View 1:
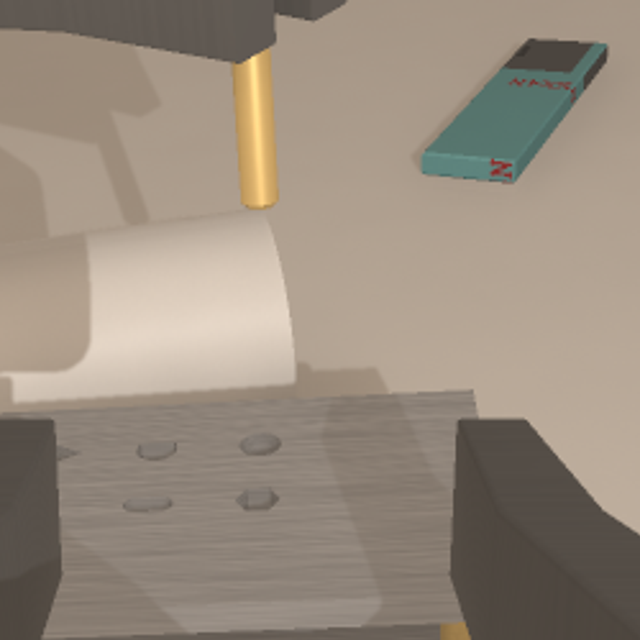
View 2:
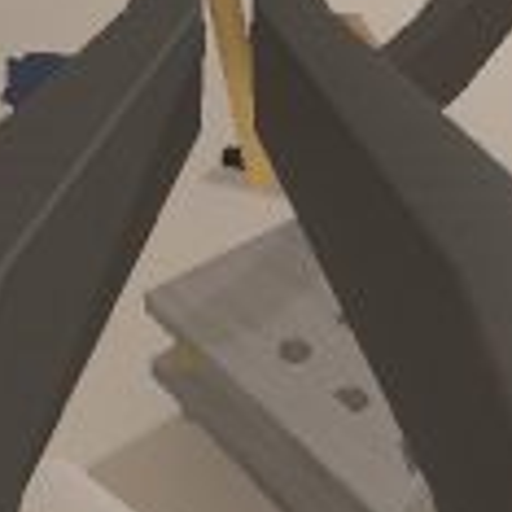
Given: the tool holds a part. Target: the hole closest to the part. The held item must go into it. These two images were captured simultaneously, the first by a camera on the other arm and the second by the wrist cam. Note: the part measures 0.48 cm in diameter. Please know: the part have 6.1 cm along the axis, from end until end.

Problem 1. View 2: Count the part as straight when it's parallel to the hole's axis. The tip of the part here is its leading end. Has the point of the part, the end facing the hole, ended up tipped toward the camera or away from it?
Away from it

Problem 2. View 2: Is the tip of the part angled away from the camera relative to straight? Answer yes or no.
yes

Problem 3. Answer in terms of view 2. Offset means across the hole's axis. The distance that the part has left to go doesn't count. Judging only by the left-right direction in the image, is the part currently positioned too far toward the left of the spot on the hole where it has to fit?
Yes

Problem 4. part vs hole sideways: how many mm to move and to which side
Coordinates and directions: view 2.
3.8 mm, right

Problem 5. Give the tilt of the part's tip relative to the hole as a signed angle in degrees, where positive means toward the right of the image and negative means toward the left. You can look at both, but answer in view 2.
+7°

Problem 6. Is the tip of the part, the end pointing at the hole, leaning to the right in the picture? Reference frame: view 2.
Yes

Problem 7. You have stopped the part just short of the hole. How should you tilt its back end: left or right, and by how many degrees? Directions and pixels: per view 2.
Right, 7°
